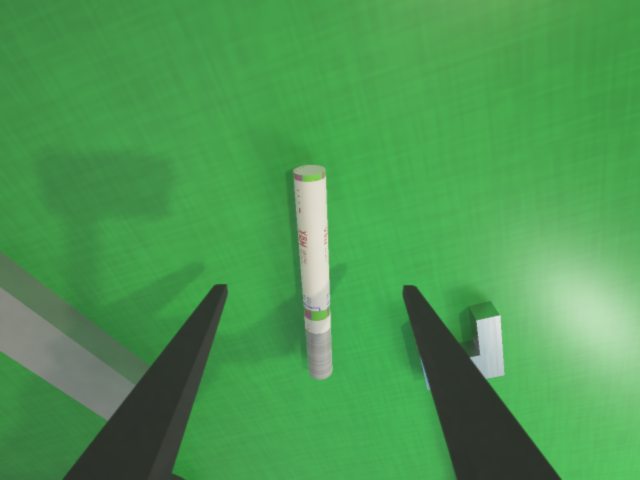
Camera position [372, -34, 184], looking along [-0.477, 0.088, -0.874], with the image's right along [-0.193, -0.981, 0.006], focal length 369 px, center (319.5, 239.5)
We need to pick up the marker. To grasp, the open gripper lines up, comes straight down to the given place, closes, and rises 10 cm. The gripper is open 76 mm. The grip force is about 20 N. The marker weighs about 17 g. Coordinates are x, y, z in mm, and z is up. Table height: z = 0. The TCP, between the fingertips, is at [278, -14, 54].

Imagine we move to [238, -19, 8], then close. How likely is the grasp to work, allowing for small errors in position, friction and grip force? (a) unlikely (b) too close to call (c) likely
b
